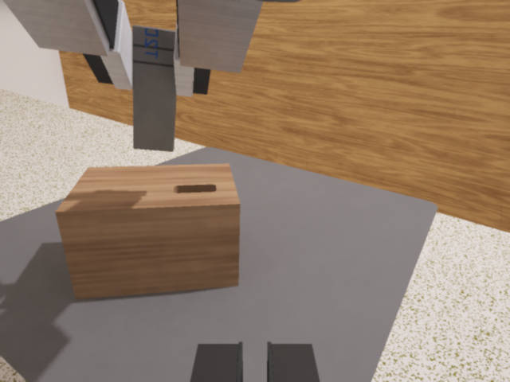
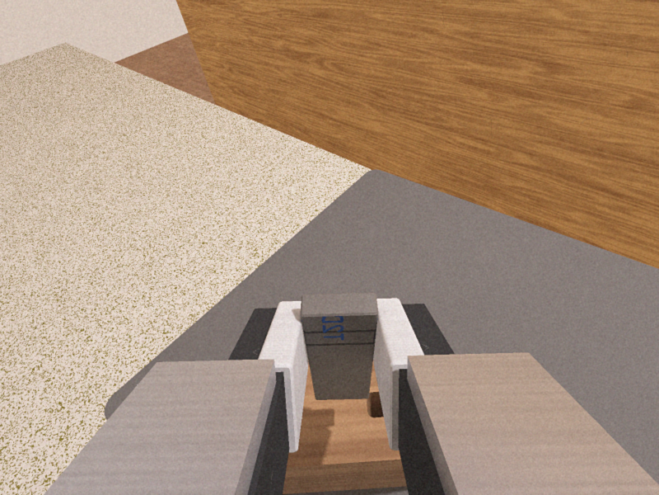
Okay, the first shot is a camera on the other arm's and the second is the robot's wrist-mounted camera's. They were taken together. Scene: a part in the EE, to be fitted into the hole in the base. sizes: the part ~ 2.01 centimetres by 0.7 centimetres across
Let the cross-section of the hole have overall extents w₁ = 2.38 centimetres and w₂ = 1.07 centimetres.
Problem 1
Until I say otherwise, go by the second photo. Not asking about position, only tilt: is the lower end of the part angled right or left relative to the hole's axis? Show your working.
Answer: Lower end at [341, 390]
50 mm back along its center line: [339, 318]
If it were straight, that would be at [321, 320]
The difference has a component of 18.2 px right
At about 3.61 px/mm, that's 18.2 / 3.61 = 5.0 mm
Its top leans asin(5.0 / 50) = 6° that way, so its lower end points left
=> left
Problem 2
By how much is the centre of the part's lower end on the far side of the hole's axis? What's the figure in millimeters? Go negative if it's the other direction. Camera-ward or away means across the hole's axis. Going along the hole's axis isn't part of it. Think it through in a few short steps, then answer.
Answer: The second photo: lower end at [341, 390], hole at [394, 402]
The first photo: lower end at [154, 148], hole at [195, 188]
Let g be the gap along the axis, d the offset away from the second photo's camera, and s the offset to the right in the second photo
s ≈ -20.2 mm
In the second photo it looks 3.3 mm out along the axis: 0.33 g + 0.93 d + 0.17 s = 3.3
In the first photo it looks 21.6 mm out along the axis: 0.91 g + 0.41 d + 0.02 s = 21.6
Solving: g = 24.9 mm, d = -1.6 mm
=> -1.6
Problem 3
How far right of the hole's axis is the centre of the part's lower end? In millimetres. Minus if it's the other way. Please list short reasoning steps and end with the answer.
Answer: Lower end at [341, 390], hole at [394, 402]
Gap along the axis ≈ 24.8 mm
Pushed straight in, it lands at [348, 413]
Its miss has a component of 47.3 px left
Scale that way ≈ 2.34 px/mm
Offset = 47.3 / 2.34 = 20.2 mm
=> -20.2
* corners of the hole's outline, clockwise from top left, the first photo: [174, 185], [215, 184], [216, 191], [173, 193]
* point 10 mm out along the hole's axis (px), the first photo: [194, 172]
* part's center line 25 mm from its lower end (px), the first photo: [155, 100]
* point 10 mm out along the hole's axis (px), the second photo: [394, 393]
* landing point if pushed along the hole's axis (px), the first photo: [158, 191]
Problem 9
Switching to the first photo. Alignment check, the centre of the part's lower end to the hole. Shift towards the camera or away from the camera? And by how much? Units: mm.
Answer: 1.4 mm away
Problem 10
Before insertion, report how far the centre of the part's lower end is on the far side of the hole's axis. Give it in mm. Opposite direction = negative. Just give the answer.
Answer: -1.4
